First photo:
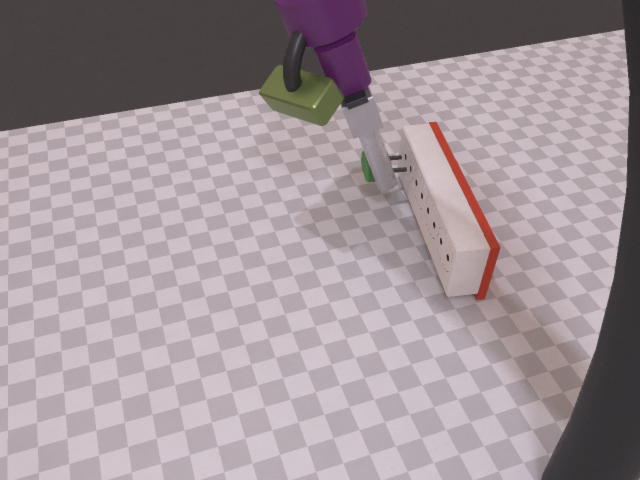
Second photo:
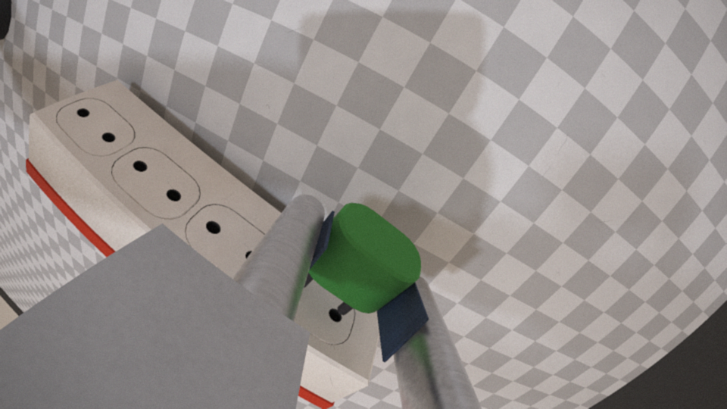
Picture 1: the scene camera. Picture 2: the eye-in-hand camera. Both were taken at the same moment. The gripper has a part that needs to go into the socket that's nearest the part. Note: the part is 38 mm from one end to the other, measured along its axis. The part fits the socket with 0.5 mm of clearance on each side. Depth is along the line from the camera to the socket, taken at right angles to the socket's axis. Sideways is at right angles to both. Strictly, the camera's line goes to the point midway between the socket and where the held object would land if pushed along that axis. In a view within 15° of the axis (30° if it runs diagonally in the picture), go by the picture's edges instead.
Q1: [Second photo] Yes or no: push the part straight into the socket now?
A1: Yes. It's lined up and straight, so slide it straight in.

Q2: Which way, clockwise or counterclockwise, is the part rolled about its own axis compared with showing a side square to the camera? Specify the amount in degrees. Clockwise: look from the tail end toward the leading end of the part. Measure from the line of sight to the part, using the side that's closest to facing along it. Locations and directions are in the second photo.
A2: 19 degrees counterclockwise
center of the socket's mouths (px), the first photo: [408, 163]
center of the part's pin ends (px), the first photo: [403, 163]
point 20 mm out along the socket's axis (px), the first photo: [387, 164]
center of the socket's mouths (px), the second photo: [315, 302]
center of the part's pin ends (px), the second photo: [321, 297]
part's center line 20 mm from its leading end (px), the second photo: [351, 270]
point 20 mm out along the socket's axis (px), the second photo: [344, 276]
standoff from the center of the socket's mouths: 4.2 mm
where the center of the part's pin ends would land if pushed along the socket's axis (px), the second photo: [315, 302]
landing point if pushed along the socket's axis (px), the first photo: [408, 162]
